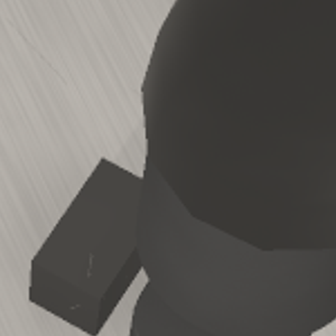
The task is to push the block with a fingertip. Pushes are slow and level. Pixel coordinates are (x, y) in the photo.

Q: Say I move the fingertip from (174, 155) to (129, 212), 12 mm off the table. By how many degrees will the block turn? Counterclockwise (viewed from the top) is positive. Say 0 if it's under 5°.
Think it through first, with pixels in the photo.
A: In the photo, it goes mostly down.
The center of mass is at (98, 247).
The push's line passes through the center of mass.
Pushing down, through the center of mass, slides it with almost no turn.
Answer: 0
